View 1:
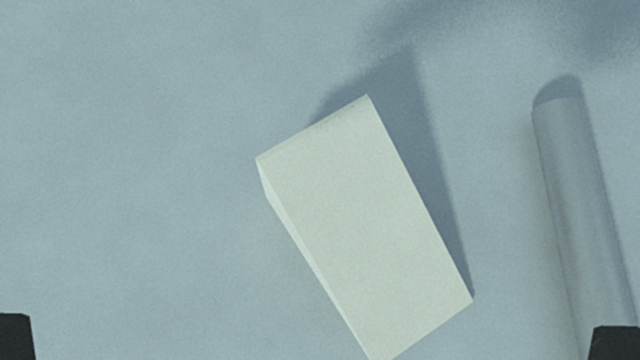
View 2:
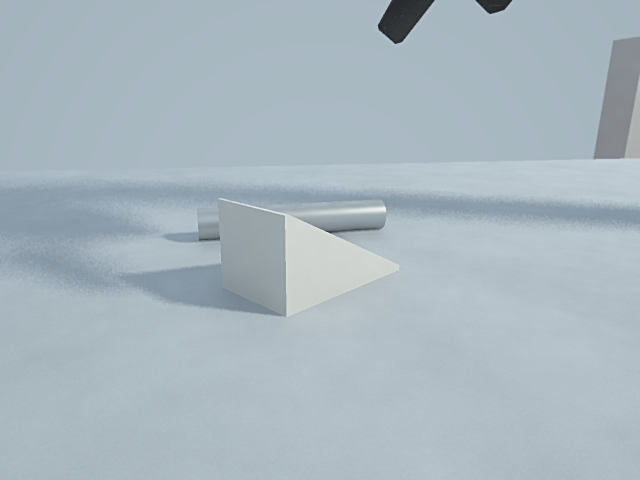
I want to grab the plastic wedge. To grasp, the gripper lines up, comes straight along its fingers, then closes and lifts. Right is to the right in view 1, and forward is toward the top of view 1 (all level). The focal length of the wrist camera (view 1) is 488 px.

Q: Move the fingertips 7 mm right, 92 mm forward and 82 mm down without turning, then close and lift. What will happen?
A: It slips out of the fingers as they lift.

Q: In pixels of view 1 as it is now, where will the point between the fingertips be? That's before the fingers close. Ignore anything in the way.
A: (332, 96)

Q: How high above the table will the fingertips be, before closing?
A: 41 mm
